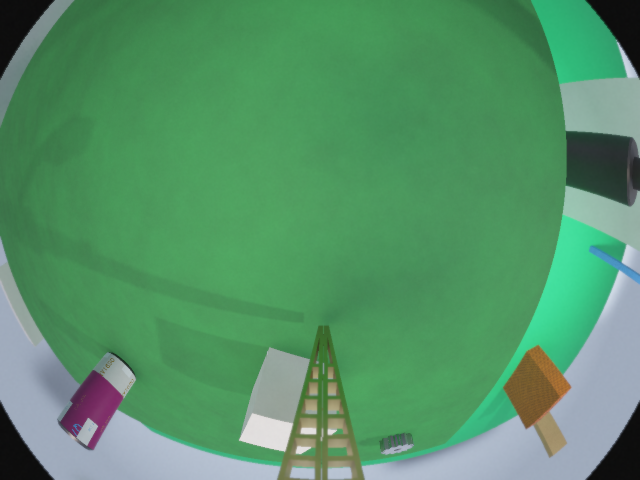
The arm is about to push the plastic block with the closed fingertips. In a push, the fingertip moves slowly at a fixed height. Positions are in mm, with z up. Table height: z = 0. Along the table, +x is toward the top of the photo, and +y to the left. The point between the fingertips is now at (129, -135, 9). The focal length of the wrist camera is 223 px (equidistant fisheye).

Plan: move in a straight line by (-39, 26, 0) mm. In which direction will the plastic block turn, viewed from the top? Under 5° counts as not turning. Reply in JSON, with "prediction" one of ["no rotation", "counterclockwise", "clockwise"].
{"prediction": "counterclockwise"}

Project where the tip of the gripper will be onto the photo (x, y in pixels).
(285, 368)

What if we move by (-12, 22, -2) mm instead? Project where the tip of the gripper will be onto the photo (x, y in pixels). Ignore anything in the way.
(288, 341)

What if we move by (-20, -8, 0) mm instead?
(336, 352)
